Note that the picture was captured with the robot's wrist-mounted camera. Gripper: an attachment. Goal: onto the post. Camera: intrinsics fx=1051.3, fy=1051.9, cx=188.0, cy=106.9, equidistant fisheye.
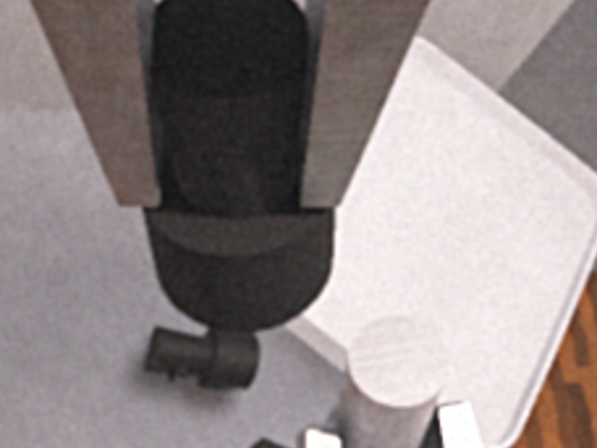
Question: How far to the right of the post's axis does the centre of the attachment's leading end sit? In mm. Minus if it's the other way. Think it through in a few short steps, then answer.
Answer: Leading end at (244, 255), post at (399, 360)
Gap along the axis ≈ 16.7 mm
Pushed straight on, it lands at (242, 311)
Its miss has a component of 162.9 px to the left
Scale that way ≈ 6.33 px/mm
Offset = 162.9 / 6.33 = 25.7 mm
So: -25.7
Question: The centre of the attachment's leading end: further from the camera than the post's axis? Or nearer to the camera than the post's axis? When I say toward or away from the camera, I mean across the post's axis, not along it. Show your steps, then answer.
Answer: Leading end at (244, 255), post at (399, 360)
Gap along the axis ≈ 16.7 mm
Pushed straight on, it lands at (242, 311)
Its miss has a component of 24.4 px further from the camera
Scale that way ≈ 5.54 px/mm
Offset = 24.4 / 5.54 = 4.4 mm
So: Further
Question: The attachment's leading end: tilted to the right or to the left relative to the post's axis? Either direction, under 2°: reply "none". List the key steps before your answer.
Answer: Leading end at (244, 255)
30 mm back along its center line: (232, 123)
If it were straight, that would be at (247, 123)
The difference has a component of 14.9 px to the left
At about 8.02 px/mm, that's 14.9 / 8.02 = 1.9 mm
Its rear end leans asin(1.9 / 30) = 4° that way, so its leading end points to the right
So: Right
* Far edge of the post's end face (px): (404, 316)
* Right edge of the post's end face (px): (449, 367)
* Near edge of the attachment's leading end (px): (227, 333)
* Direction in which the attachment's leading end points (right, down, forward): [0.09, 0.65, 0.75]
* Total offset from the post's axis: 26.1 mm
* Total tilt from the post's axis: 4°
